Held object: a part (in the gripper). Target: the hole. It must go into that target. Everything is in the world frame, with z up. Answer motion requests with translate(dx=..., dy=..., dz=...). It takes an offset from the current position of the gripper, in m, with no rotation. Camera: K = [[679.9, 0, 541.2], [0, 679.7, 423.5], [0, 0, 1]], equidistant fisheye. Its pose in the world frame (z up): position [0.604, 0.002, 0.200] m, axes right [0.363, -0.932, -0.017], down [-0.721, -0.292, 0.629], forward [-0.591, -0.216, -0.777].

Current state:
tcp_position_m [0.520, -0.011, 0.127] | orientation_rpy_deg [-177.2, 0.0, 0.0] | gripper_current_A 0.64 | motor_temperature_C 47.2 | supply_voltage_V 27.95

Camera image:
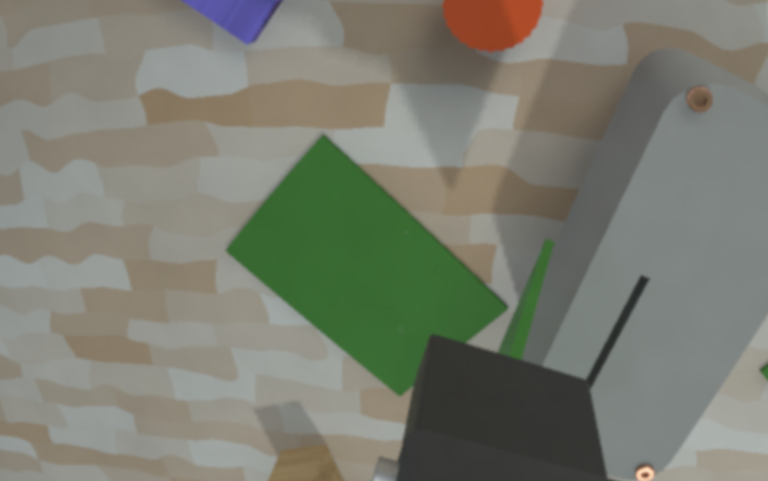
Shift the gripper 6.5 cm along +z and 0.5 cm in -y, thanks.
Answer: translate(dx=0.000, dy=-0.005, dz=0.065)
